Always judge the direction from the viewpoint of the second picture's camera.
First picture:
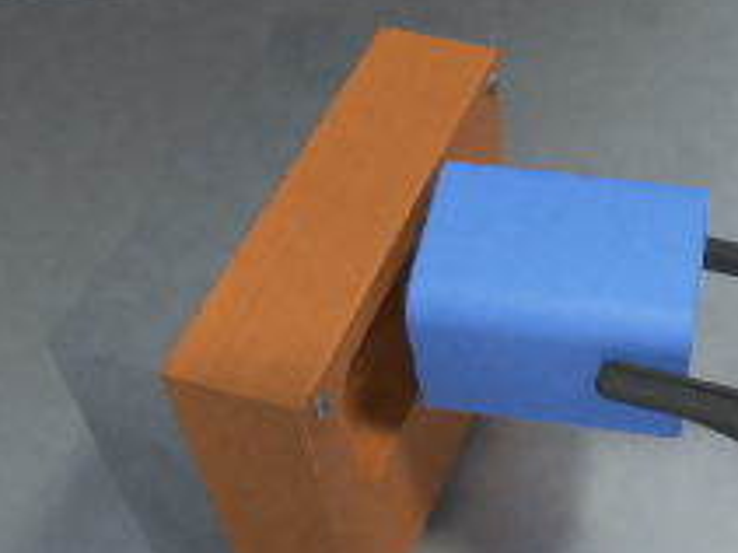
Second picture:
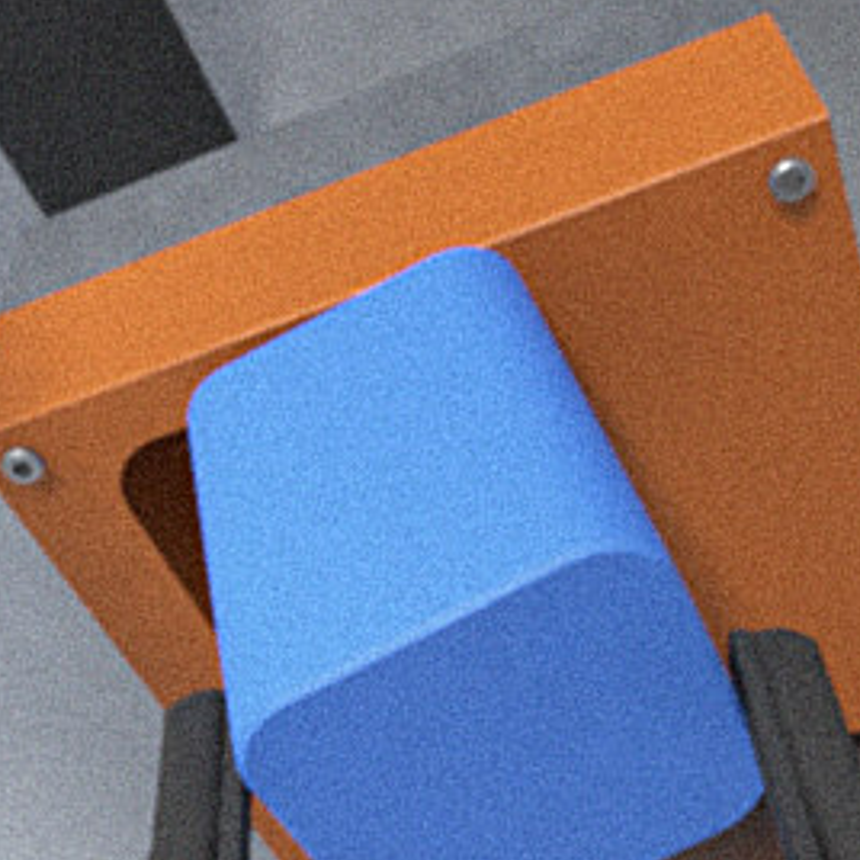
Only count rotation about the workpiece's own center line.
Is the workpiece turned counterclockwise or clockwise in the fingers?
counterclockwise
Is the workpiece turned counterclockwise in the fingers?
yes
